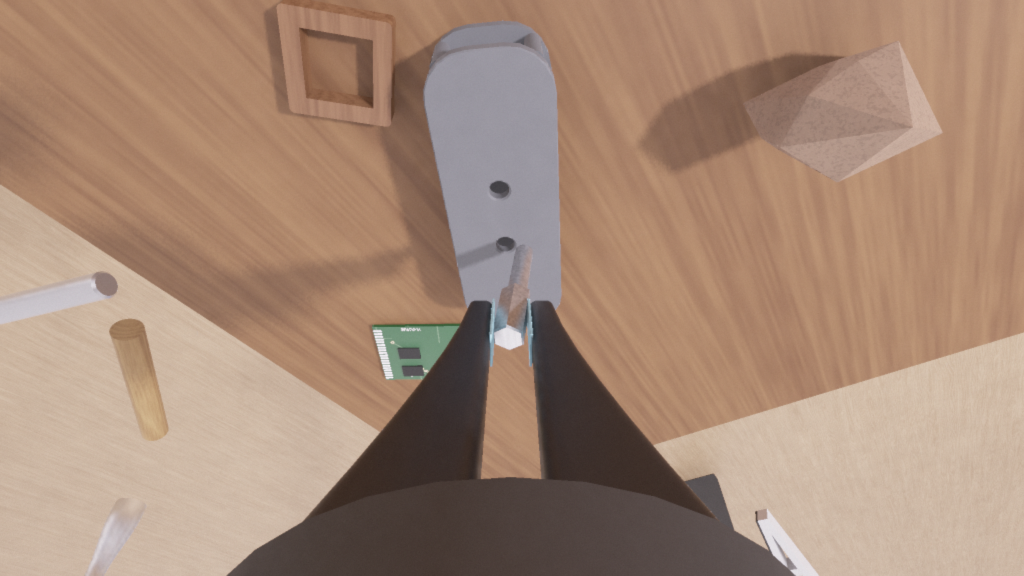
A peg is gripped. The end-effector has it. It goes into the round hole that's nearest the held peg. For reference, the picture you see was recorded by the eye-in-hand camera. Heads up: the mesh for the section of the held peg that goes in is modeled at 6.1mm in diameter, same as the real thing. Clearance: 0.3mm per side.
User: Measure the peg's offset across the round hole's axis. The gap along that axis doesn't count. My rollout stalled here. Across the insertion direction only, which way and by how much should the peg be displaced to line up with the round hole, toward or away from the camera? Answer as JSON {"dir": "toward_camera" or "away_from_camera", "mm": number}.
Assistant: {"dir": "away_from_camera", "mm": 4}

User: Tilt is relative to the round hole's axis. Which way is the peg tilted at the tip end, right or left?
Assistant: Right

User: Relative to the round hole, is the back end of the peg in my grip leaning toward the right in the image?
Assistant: No

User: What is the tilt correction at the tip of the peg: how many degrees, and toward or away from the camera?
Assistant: 4° toward the camera

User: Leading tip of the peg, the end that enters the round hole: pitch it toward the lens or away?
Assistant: Toward the lens

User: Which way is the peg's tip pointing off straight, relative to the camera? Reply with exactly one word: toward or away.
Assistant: away

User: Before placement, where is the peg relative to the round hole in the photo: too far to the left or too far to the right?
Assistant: It's too far to the right.

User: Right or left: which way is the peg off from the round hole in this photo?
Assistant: It's off to the right.

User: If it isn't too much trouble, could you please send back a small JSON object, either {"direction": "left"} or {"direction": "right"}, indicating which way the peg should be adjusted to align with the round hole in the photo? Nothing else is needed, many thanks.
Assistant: {"direction": "left"}
